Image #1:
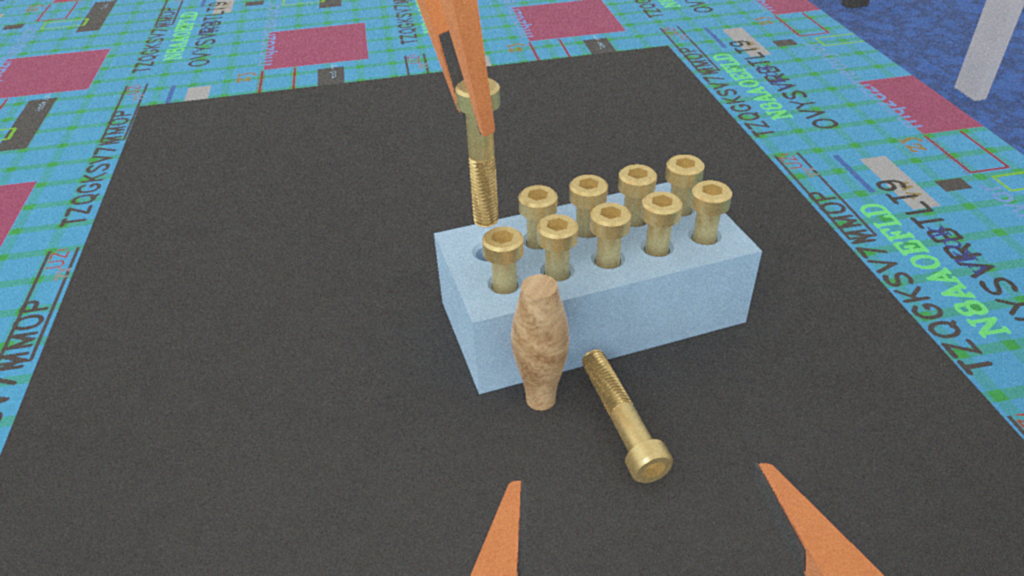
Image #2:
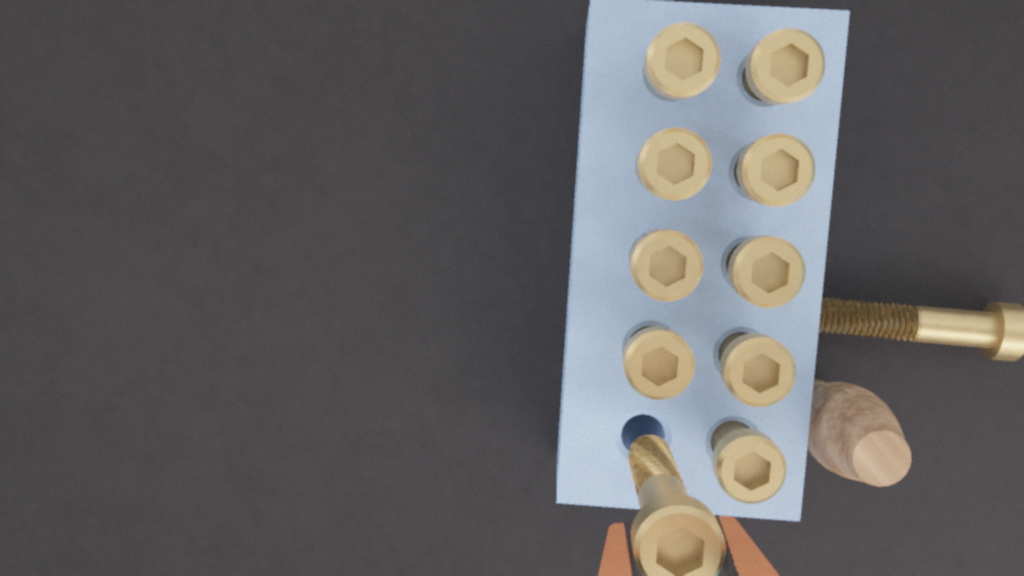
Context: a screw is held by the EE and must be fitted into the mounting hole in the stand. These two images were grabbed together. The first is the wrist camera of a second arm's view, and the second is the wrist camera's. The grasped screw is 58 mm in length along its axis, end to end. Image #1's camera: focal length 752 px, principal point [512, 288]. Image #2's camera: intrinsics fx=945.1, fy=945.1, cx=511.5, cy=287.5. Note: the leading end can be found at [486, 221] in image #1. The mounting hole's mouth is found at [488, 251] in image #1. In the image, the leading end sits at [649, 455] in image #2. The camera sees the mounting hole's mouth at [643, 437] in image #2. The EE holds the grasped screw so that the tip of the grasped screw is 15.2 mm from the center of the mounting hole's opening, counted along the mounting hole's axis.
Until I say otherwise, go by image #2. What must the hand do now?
It's lined up and straight, so guide it straight in.
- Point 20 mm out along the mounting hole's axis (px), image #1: [485, 210]
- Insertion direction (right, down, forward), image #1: [0.03, 0.76, 0.65]
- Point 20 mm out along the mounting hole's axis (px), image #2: [651, 460]
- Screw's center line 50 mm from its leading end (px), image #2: [674, 535]
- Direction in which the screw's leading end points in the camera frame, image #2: [0.05, -0.11, 0.99]
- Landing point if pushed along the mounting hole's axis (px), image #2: [643, 437]
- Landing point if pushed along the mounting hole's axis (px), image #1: [488, 251]

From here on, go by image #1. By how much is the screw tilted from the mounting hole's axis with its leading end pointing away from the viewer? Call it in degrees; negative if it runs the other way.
0
